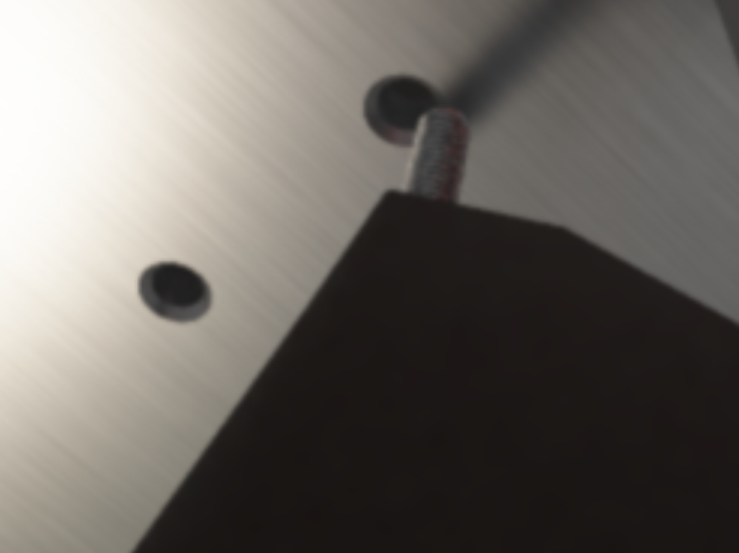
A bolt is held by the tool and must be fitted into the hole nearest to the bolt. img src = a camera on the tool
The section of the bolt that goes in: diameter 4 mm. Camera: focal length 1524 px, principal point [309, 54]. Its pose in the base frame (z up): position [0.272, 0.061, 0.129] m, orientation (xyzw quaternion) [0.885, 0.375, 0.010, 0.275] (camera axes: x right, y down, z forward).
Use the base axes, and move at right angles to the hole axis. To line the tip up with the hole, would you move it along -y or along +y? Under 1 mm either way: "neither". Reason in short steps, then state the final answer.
Move right ≈ -3.2 mm, along [0.83, 0.56, 0.00]
Move farther from the camera ≈ -0.5 mm, along [0.56, -0.83, 0.00]
y: -3.2 × 0.56 + -0.5 × -0.83 = -1.4 mm
Answer: -y
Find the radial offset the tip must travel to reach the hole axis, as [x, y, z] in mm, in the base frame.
[-2.9, -1.4, 0.0]
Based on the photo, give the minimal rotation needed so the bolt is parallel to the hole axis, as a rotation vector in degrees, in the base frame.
[7, 5, 0]
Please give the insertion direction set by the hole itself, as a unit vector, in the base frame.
[0.00, 0.00, -1.00]
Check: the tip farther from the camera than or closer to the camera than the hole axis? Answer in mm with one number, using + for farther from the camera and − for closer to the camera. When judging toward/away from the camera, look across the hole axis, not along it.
0.5
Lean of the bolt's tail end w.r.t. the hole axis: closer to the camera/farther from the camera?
Closer
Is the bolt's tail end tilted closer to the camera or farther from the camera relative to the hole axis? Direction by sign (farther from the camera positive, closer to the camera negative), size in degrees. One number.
-8
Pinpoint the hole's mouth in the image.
[405, 111]
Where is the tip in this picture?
[444, 129]
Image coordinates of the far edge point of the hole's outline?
[399, 136]
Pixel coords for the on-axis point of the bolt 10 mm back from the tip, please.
[432, 189]
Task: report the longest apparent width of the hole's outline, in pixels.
62
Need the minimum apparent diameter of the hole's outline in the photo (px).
52
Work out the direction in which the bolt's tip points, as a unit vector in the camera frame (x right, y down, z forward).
[0.17, -0.37, 0.91]
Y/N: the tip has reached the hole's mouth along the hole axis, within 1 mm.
Yes
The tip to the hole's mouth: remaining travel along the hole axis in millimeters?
0.4 mm
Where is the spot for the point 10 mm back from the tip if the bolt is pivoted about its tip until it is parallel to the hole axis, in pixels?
[428, 206]
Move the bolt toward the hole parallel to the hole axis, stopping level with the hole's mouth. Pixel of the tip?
[445, 126]
